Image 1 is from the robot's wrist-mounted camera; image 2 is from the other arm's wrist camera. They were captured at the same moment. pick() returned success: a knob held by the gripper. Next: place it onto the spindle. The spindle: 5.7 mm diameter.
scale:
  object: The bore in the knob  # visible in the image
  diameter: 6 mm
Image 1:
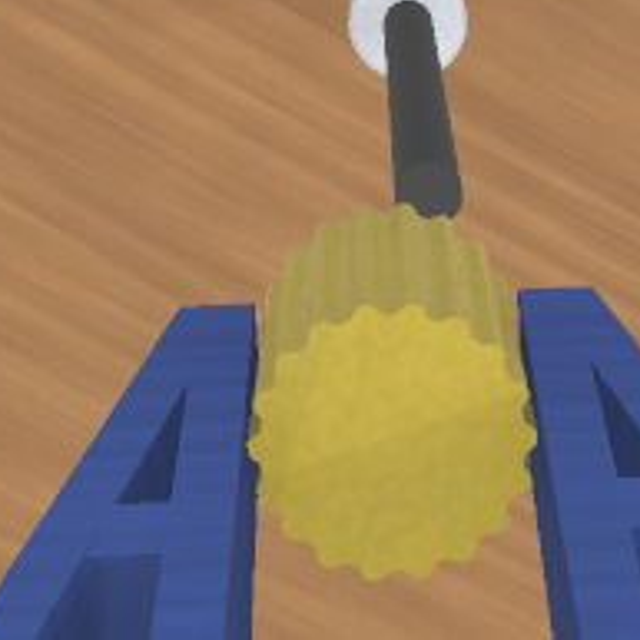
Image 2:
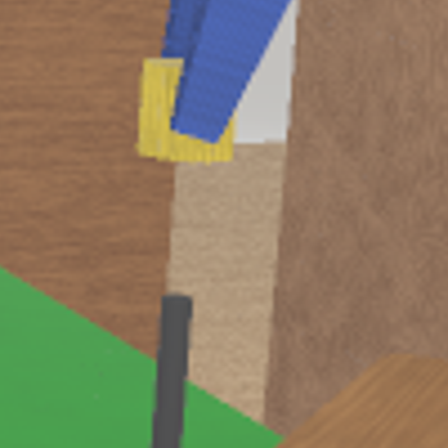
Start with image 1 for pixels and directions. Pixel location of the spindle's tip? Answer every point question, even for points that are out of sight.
[428, 195]
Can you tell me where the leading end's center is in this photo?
[387, 324]
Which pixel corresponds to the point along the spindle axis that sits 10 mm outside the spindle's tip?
[434, 241]
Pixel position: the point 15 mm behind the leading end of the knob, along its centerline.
[392, 436]
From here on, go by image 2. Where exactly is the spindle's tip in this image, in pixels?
[177, 297]
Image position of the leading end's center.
[184, 154]
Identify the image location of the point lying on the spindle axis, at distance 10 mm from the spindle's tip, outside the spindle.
[181, 243]
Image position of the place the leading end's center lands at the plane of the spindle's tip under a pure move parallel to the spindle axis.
[174, 303]
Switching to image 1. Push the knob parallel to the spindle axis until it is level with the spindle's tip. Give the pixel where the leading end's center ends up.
[381, 183]
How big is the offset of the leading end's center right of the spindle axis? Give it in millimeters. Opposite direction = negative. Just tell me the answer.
-4
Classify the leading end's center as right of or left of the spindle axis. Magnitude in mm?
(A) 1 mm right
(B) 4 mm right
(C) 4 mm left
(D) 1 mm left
C
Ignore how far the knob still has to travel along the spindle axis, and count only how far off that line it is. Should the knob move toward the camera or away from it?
away
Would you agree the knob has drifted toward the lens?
Yes
